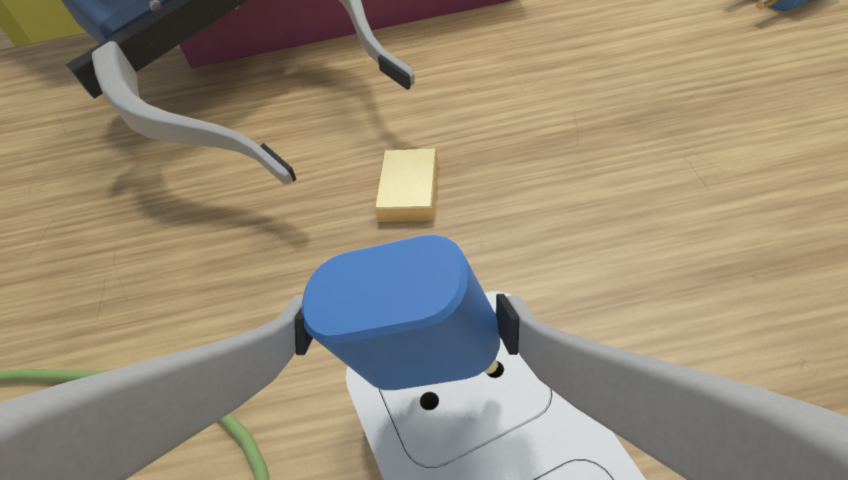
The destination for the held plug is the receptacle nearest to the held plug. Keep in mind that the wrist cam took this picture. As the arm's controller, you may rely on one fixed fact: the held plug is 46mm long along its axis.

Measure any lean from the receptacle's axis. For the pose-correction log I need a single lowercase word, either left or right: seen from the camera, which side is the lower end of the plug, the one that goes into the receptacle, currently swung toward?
right

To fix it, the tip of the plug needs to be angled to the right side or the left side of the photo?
It needs to be angled to the left side.

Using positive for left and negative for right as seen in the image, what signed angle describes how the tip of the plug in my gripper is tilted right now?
-12.7°

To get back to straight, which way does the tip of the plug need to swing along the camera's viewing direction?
Toward the camera

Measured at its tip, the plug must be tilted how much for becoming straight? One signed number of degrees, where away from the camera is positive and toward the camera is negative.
-4.1°

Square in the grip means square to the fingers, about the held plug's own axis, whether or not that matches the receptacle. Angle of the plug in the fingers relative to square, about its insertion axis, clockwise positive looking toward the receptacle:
-1.6°

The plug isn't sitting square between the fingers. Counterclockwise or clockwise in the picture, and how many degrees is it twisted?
Counterclockwise, 1.6°

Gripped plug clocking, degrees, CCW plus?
+1.6°

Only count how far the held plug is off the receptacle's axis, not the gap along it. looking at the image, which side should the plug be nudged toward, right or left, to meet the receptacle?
right

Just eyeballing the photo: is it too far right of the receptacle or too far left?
It's too far left.

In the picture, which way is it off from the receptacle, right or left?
left

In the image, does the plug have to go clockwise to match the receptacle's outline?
No.

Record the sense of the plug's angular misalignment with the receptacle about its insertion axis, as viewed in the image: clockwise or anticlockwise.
clockwise

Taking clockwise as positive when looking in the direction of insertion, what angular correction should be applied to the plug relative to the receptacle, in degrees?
-23.4°
